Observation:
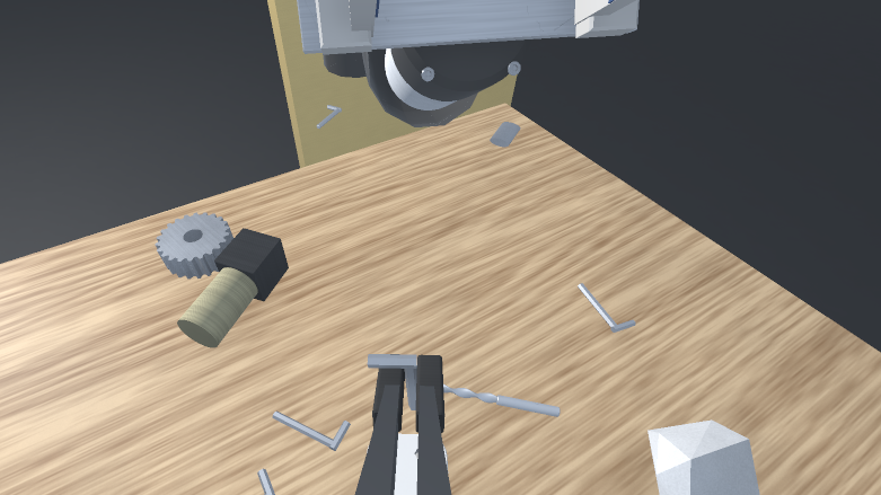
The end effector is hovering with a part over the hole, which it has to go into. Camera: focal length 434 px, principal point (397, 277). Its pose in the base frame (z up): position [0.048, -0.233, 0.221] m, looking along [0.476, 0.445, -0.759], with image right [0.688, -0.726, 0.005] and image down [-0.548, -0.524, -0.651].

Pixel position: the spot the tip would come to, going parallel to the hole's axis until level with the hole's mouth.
(410, 447)

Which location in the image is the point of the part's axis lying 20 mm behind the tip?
(412, 383)

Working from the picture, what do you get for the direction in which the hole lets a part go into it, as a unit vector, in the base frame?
[0.00, 0.00, -1.00]

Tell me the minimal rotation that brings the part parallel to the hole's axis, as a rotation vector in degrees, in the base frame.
[1, 5, 0]

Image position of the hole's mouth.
(419, 453)

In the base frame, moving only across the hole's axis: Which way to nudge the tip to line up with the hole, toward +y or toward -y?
-y

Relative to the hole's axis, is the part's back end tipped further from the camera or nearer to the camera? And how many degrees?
4° nearer

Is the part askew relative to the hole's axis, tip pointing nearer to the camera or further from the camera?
Further

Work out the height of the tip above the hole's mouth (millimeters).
43.9

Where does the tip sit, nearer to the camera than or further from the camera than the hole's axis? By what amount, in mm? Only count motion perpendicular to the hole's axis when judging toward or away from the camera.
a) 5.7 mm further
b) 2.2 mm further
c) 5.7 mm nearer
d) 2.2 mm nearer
b

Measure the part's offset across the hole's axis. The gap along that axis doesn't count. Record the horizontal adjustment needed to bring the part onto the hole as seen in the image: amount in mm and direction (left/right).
4.2 mm right

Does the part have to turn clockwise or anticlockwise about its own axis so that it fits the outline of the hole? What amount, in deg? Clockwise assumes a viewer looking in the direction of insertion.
Unclear from this view: probably between 10° clockwise and 18° anticlockwise. I'd look again from closer, or from another side.

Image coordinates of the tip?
(414, 405)

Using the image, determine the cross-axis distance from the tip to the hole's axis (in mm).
4.8
